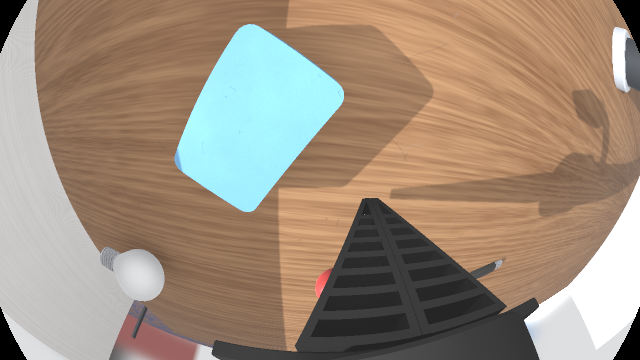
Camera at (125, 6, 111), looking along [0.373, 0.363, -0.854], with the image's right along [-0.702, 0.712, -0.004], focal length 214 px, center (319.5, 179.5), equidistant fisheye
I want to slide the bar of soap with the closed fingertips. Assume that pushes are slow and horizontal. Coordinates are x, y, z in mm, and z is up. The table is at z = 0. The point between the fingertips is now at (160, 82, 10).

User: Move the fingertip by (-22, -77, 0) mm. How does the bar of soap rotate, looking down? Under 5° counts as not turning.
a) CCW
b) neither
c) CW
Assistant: a
